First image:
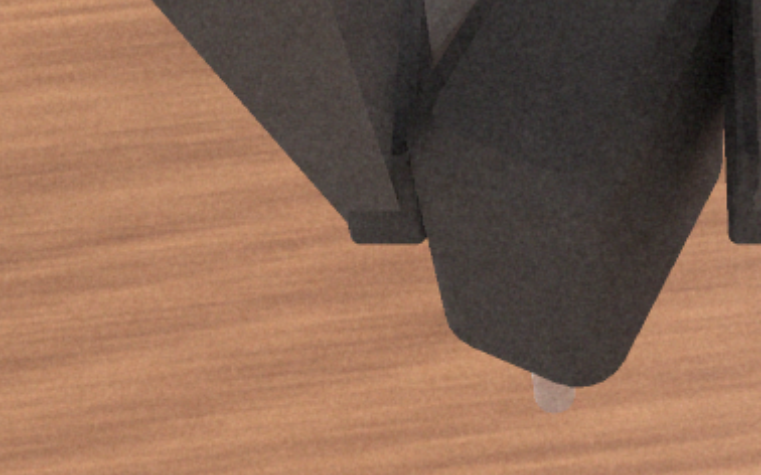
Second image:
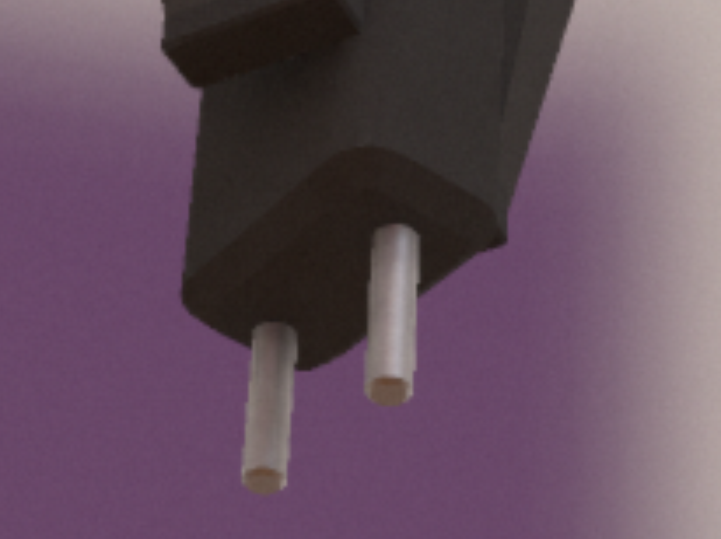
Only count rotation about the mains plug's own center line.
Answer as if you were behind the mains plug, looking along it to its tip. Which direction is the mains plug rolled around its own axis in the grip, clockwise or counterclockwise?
clockwise
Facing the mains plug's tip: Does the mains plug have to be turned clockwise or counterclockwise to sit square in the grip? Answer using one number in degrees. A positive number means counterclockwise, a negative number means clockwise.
-25
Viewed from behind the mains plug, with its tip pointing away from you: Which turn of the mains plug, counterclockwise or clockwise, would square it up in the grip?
counterclockwise
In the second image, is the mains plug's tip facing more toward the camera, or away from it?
toward
